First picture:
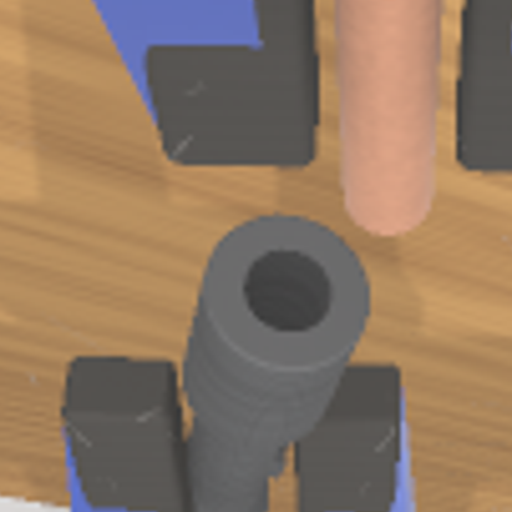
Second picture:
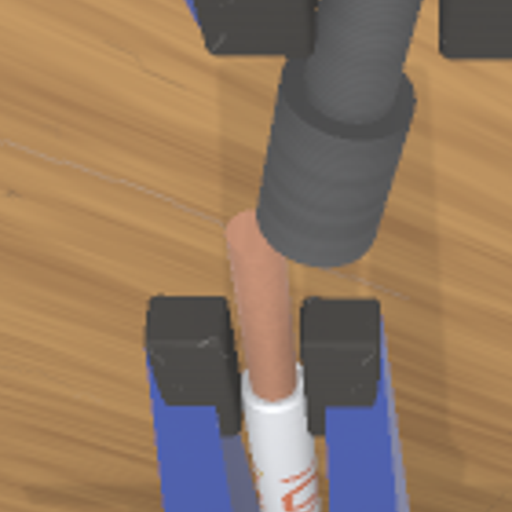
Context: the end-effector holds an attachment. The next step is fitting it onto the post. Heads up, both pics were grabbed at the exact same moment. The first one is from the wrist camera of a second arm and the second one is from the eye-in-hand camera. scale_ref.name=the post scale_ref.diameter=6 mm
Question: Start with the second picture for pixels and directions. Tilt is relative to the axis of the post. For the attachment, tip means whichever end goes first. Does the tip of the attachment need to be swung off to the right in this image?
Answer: Yes.
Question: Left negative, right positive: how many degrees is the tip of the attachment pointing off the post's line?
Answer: -12°
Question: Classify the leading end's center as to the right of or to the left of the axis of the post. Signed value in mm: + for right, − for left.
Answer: 6.3
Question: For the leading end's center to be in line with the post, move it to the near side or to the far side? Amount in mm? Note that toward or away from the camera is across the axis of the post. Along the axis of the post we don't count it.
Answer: far side, 5.0 mm
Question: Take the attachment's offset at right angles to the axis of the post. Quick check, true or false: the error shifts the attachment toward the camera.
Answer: True
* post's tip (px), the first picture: (388, 194)
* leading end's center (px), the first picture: (288, 290)
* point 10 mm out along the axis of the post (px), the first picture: (388, 261)
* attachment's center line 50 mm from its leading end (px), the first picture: (213, 498)
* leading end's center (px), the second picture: (316, 221)
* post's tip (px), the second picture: (254, 231)
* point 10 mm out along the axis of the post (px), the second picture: (245, 163)
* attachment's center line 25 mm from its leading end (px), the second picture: (366, 19)
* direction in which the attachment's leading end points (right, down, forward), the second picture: [-0.22, 0.51, 0.83]
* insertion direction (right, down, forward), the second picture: [-0.02, 0.51, 0.86]
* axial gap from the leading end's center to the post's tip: 6.4 mm
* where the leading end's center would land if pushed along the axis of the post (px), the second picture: (319, 263)
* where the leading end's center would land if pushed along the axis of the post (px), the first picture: (282, 248)
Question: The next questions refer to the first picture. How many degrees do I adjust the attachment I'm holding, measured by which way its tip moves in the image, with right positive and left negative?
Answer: -12°
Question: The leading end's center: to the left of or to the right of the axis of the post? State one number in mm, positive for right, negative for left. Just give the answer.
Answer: -7.3
